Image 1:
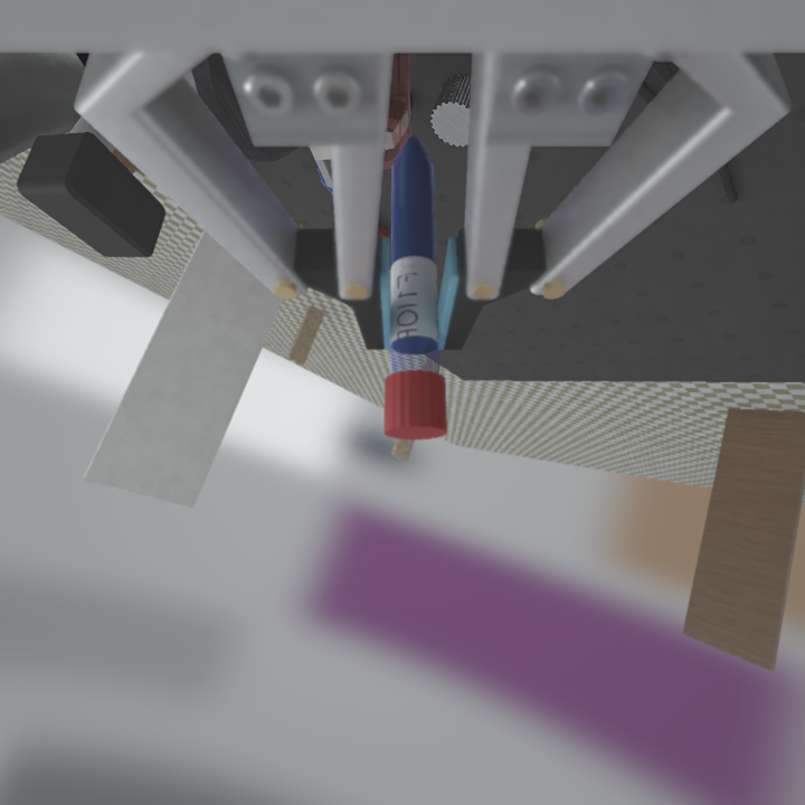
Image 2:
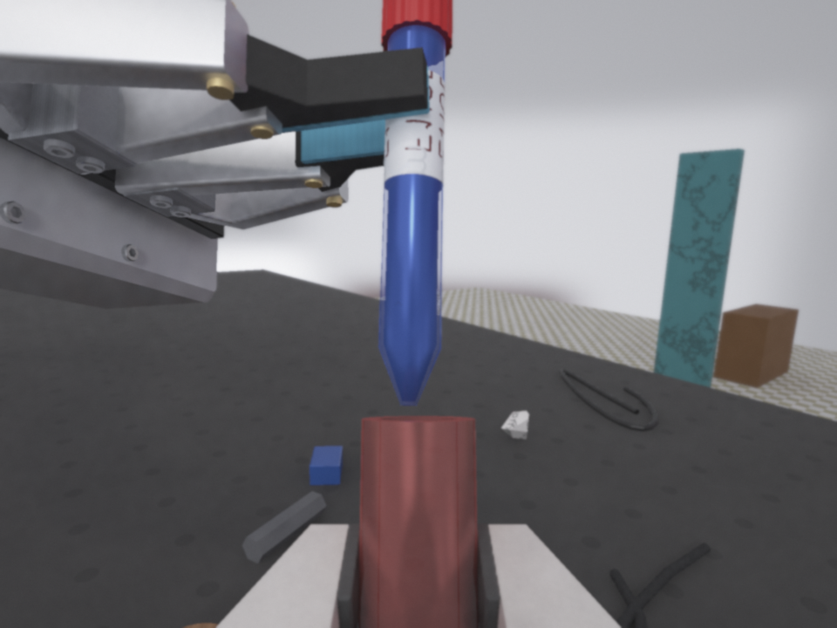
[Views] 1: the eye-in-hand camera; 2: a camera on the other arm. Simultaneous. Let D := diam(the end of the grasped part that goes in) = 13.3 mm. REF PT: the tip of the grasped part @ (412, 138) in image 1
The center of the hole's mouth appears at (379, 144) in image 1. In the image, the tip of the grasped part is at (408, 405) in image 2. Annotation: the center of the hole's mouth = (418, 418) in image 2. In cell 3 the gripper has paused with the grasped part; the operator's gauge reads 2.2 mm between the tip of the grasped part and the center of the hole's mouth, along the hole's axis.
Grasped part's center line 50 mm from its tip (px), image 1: (413, 275)
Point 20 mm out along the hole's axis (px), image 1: (379, 194)
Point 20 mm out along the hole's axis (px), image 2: (418, 312)
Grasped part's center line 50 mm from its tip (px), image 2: (413, 177)
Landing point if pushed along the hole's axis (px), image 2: (408, 415)
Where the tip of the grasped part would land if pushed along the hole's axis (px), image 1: (412, 133)
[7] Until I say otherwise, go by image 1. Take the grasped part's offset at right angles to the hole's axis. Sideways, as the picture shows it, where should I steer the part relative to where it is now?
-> Further left
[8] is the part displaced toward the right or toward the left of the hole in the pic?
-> toward the right
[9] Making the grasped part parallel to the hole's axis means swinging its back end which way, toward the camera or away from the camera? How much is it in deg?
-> Toward, 1 degree
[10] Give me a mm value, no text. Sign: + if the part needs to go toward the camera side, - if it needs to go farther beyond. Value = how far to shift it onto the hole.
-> -4.2
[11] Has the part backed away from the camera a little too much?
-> No
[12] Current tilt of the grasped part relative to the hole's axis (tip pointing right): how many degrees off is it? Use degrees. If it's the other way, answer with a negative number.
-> 1
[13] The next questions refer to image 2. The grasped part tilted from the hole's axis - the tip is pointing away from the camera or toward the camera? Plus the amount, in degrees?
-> Away, 1 degree
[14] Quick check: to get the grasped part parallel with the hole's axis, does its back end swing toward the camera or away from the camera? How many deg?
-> Away, 1 degree
